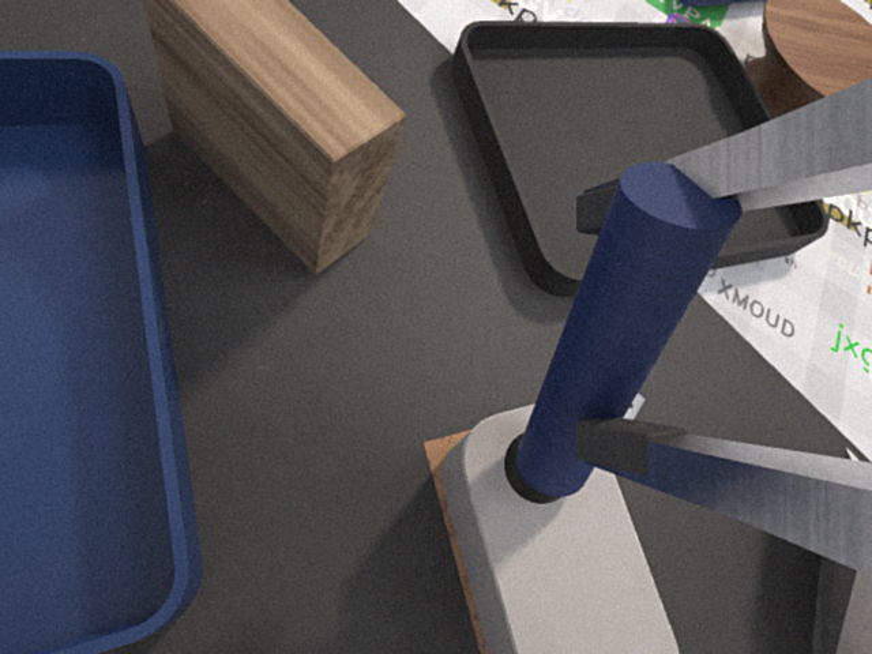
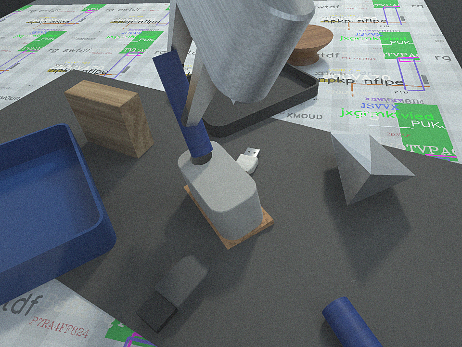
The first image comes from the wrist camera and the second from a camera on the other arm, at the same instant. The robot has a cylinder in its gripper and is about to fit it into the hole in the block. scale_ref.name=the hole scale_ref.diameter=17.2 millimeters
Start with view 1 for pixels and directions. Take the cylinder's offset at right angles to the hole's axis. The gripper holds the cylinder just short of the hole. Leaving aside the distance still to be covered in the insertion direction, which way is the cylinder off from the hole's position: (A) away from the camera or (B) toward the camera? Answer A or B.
A
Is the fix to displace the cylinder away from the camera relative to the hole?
No
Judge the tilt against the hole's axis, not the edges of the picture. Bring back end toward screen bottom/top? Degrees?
Toward screen bottom, 23°
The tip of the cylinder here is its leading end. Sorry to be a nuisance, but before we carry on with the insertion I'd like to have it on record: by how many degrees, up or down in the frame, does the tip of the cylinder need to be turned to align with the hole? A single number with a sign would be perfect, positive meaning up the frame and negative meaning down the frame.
+23°
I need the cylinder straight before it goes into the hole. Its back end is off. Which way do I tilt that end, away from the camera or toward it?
Toward the camera.
